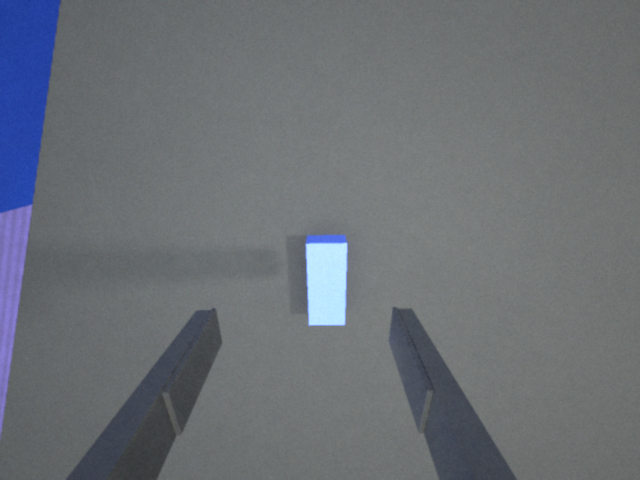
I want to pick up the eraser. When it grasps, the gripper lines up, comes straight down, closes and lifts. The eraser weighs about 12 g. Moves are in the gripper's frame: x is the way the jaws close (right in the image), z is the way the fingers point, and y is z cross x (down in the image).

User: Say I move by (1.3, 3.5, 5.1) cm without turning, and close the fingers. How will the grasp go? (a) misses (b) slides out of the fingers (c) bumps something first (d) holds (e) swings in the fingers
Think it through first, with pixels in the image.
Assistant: Open fingertips: (276, 314) and (385, 313)
Their height above the table: 0.6 cm
Way in: clear.
The fingers overlap it by 0.6 cm from their tips.
Width at the pads: 2.2 cm
Once gripped, the pads press on it head-on.
Weight: about 12 g
Center of mass: (326, 281), 2.3 cm horizontally from the middle of where it's gripped
The pads can hold that.
Answer: d

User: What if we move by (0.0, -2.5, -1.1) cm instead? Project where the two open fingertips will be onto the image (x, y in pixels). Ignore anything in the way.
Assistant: (197, 289) and (405, 287)

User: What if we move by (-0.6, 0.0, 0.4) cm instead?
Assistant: (209, 319) and (375, 318)

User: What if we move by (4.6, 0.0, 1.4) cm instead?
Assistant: (330, 303) and (482, 302)

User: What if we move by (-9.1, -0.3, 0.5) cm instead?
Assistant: (6, 313) and (172, 312)
